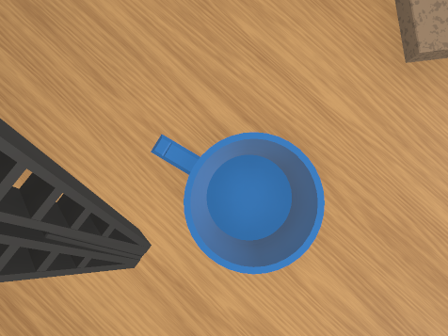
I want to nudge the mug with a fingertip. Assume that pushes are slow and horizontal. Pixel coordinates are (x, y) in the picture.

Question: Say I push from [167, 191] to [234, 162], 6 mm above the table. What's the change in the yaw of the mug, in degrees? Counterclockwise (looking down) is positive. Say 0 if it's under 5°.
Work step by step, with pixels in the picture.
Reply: In the picture, it goes mostly right.
The center of mass is at [242, 193].
The push's line passes above the center of mass.
Pushing right, above the center of mass, turns it clockwise.
Answer: -40
